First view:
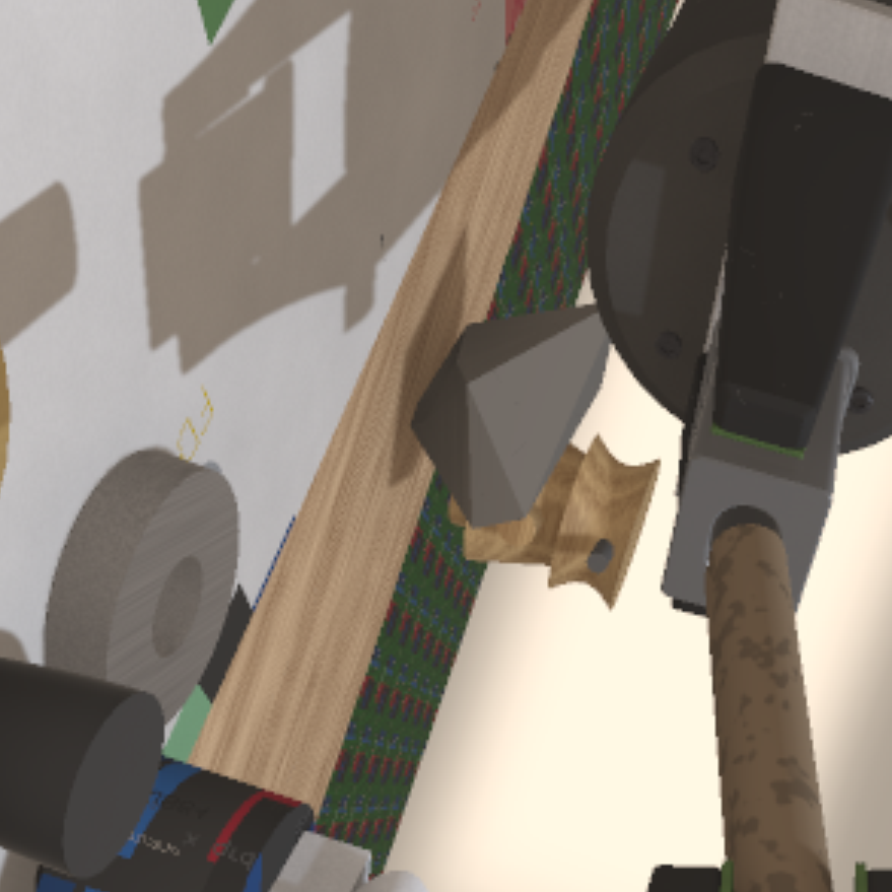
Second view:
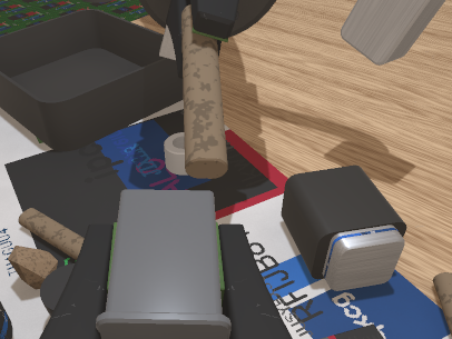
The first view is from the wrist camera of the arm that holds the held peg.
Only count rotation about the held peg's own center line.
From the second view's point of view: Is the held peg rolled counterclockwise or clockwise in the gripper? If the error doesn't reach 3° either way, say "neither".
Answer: counterclockwise
